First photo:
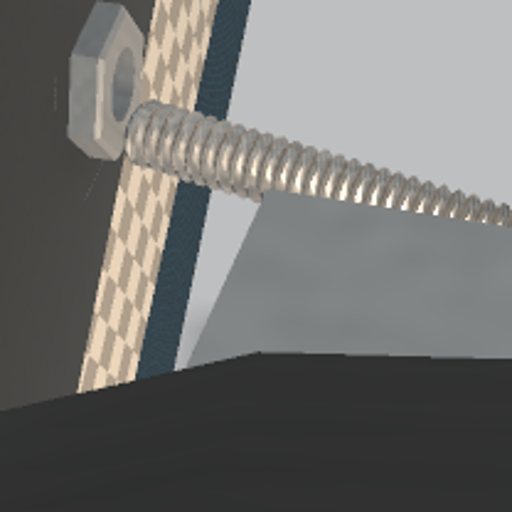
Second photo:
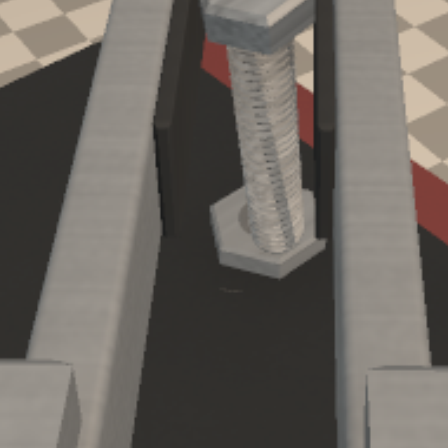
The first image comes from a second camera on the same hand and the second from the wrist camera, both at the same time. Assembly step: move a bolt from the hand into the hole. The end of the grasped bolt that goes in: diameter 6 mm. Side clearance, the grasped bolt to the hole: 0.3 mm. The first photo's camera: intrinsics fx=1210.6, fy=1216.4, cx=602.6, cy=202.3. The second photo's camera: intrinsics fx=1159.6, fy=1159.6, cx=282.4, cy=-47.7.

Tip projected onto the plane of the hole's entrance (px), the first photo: [105, 126]
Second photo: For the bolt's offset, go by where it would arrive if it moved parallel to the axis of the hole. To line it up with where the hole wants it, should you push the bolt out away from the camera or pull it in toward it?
Push out
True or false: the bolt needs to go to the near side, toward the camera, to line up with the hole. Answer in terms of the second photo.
False
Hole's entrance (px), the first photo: [123, 84]
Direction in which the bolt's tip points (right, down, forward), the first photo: [-0.95, -0.28, 0.16]
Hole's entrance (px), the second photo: [267, 217]
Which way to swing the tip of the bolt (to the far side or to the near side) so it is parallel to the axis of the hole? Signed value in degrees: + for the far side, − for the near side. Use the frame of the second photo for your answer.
-18
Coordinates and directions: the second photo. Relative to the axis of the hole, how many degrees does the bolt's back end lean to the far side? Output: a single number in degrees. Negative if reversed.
-18
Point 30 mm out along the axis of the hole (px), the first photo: [464, 132]
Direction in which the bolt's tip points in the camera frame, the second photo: [0.04, 0.65, 0.76]
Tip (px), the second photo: [277, 229]
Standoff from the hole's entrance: 3.0 mm
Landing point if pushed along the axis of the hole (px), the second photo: [277, 250]
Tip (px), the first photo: [142, 131]
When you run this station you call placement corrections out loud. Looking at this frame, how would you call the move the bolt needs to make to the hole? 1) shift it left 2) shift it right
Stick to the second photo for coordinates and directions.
1
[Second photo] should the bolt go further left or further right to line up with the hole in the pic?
further left
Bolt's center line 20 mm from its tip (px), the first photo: [358, 196]
